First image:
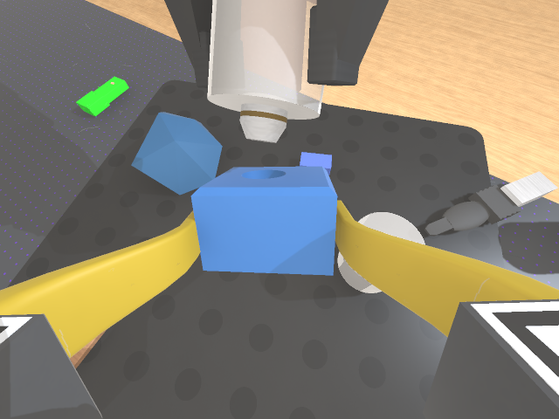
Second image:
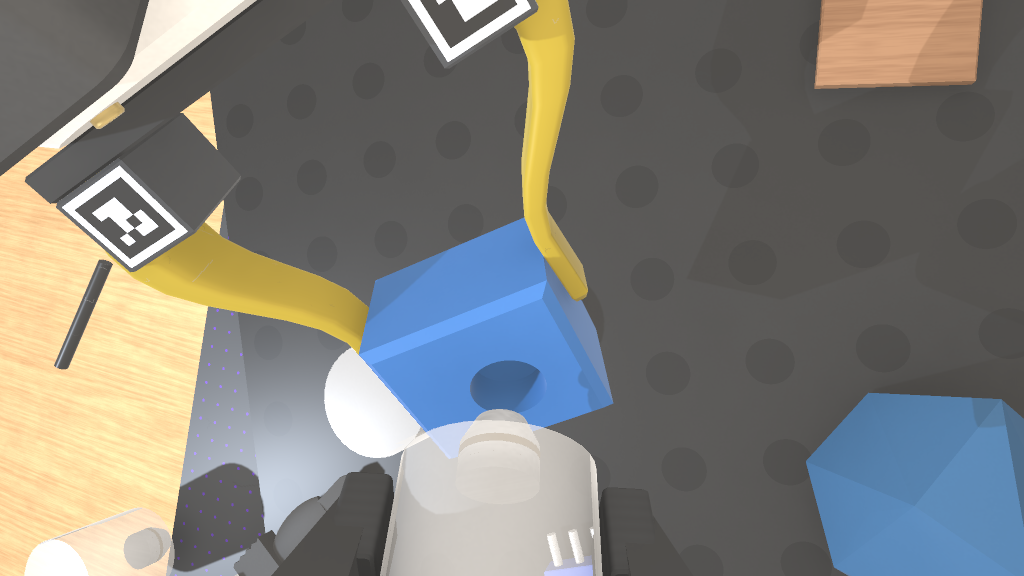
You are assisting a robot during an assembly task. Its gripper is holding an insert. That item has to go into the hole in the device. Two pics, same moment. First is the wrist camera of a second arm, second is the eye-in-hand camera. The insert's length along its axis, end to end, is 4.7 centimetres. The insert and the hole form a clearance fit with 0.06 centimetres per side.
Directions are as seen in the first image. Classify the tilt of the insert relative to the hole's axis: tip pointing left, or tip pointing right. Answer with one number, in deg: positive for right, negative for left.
-10

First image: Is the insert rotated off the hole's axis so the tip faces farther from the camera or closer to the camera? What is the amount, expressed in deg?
closer, 5 degrees

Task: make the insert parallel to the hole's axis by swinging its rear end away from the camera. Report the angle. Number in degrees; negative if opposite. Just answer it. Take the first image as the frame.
-5

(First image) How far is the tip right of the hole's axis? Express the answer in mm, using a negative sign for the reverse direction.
-0.2

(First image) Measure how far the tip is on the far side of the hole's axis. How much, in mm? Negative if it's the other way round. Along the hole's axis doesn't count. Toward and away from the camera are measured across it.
-3.5

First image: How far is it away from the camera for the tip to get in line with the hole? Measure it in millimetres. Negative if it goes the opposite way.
3.5
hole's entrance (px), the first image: [263, 174]
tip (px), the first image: [261, 140]
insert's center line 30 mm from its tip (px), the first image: [272, 40]
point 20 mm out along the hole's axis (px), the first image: [260, 115]
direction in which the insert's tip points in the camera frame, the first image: [-0.13, 0.96, 0.24]
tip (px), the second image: [501, 422]
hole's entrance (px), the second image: [508, 388]
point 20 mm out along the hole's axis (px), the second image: [512, 465]
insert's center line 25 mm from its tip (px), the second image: [493, 553]
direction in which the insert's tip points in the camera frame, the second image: [0.04, -0.73, 0.68]
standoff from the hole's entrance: 12.0 mm
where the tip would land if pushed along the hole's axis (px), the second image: [499, 378]
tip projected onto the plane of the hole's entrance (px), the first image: [263, 175]
